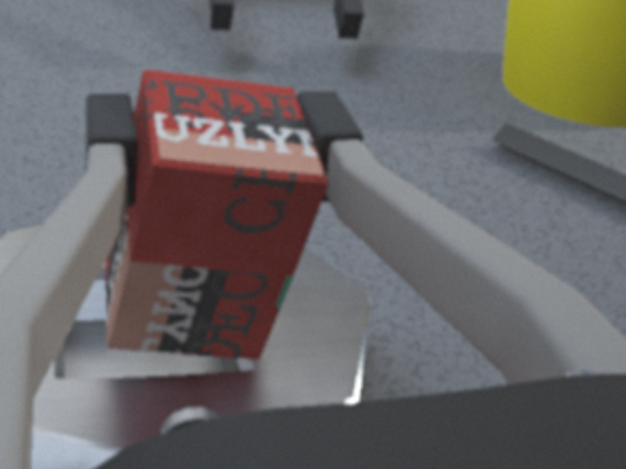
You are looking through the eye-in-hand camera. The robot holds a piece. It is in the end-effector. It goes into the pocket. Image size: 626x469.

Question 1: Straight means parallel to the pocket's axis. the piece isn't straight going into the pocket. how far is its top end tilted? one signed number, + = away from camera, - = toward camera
-8°

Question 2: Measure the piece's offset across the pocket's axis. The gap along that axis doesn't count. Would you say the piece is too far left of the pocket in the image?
No

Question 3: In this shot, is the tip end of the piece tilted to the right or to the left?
It's tilted to the left.

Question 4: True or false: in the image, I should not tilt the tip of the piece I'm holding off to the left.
True

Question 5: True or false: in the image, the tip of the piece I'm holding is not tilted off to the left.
False

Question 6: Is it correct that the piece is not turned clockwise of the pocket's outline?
No
